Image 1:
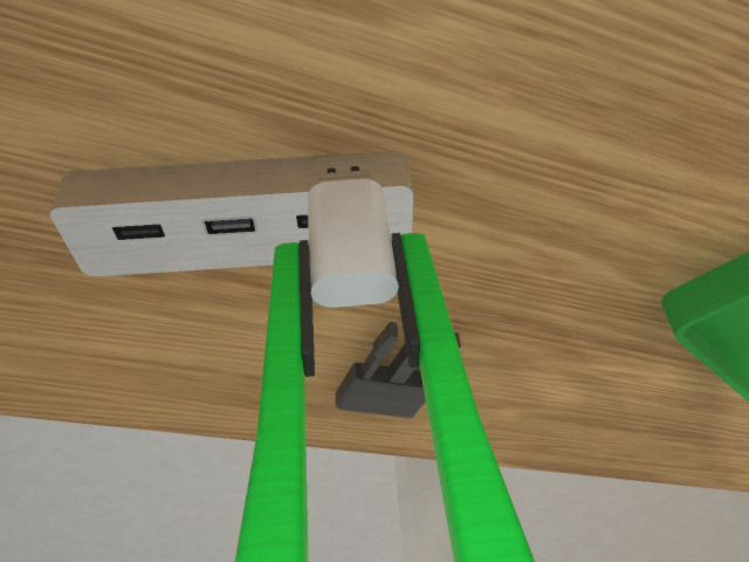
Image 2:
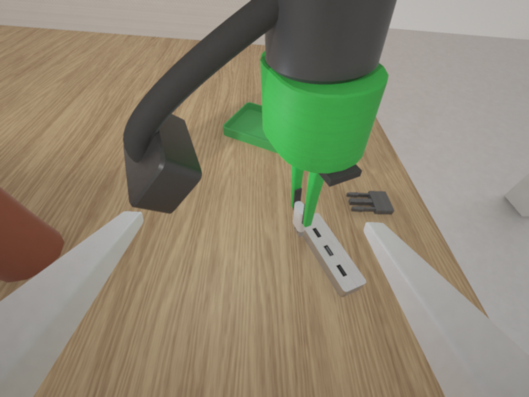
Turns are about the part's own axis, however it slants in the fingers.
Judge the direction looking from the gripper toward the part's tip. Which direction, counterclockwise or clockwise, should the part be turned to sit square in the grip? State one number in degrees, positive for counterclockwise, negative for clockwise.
0
